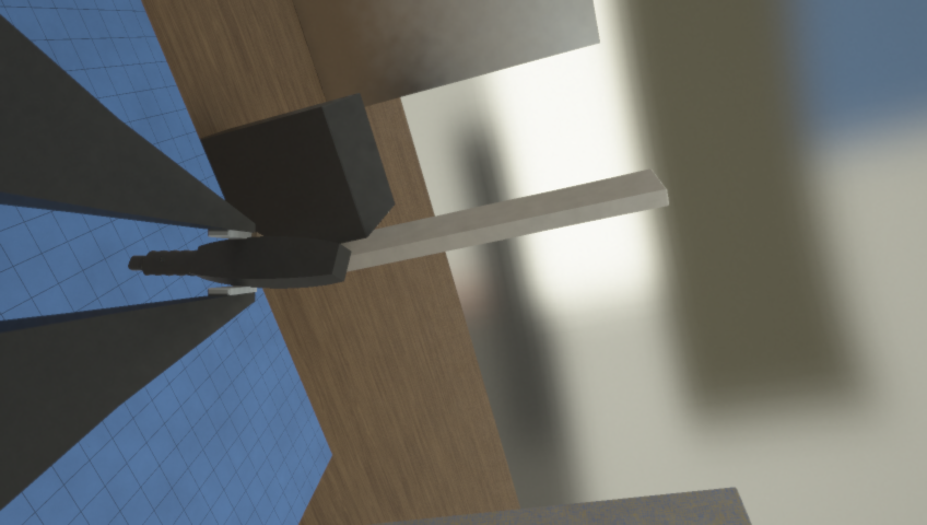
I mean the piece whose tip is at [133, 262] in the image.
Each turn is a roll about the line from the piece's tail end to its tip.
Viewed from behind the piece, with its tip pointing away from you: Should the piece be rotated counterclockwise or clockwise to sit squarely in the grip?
counterclockwise

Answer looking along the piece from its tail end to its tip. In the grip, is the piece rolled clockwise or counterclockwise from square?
clockwise

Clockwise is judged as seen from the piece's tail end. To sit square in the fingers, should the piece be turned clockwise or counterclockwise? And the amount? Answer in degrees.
21 degrees counterclockwise
